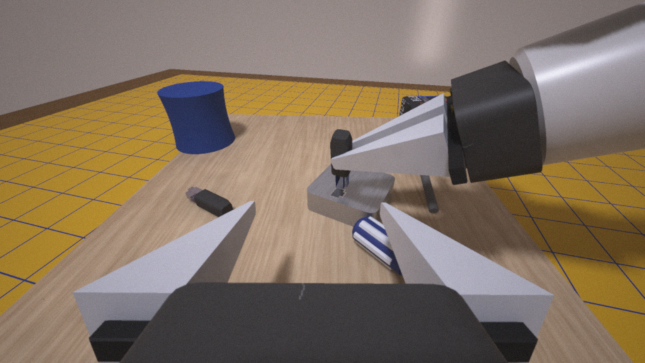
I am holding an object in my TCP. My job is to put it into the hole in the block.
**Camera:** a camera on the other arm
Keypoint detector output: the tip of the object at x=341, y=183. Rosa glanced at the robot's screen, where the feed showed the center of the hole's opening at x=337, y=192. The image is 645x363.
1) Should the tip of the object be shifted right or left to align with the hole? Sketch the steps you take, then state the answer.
Bottom at x=341, y=183, hole at x=337, y=192
Gap along the axis ≈ 10.6 mm
Pushed straight in, it lands at x=341, y=193
Its miss has a component of 3.8 px right
Scale that way ≈ 1.16 px/mm
Offset = 3.8 / 1.16 = 3.3 mm
So: Left

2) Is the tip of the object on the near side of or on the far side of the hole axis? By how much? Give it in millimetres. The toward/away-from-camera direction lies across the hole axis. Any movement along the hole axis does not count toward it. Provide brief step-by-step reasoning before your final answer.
Bottom at x=341, y=183, hole at x=337, y=192
Gap along the axis ≈ 10.6 mm
Pushed straight in, it lands at x=341, y=193
Its miss has a component of 1.0 px to the near side
Scale that way ≈ 0.71 px/mm
Offset = 1.0 / 0.71 = 1.4 mm
So: Near side, 1.4 mm

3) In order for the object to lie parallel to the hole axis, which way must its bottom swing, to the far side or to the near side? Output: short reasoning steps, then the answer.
Bottom at x=341, y=183
50 mm back along its center line: x=341, y=134
If it were straight, that would be at x=344, y=127
The difference has a component of 5.8 px to the near side
At about 0.58 px/mm, that's 5.8 / 0.58 = 10.0 mm
Its top leans asin(10.0 / 50) = 12° that way, so its bottom points to the far side
So: Near side
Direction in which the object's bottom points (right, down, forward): [0.06, 0.69, 0.72]
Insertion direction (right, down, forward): [0.00, 0.82, 0.57]
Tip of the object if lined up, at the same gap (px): x=337, y=182
